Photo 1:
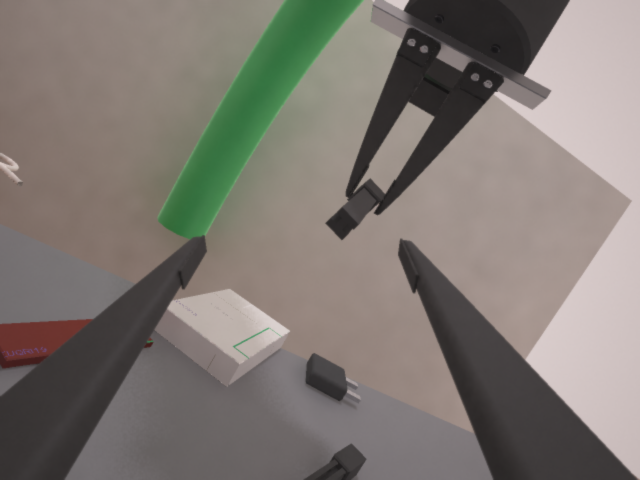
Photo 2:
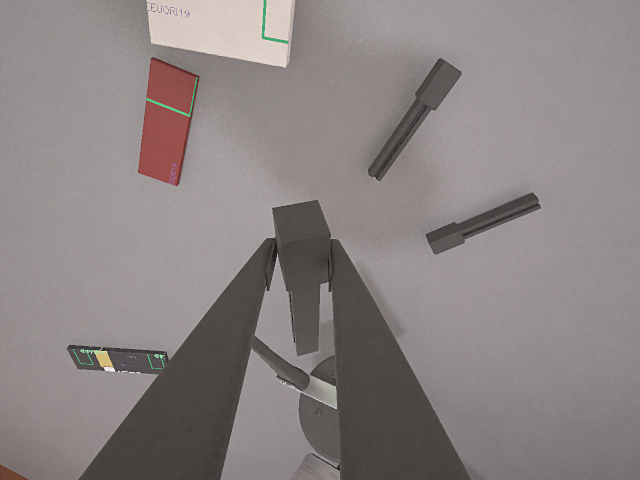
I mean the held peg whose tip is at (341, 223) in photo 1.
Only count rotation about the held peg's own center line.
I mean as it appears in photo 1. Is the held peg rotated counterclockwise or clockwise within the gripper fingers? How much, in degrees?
16 deg clockwise
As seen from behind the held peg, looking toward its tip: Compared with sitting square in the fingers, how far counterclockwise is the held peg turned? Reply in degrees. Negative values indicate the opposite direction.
16
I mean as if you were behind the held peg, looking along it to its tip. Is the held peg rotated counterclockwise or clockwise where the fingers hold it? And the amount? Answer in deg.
16 deg counterclockwise
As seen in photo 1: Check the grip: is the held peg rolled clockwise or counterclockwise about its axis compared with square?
Clockwise
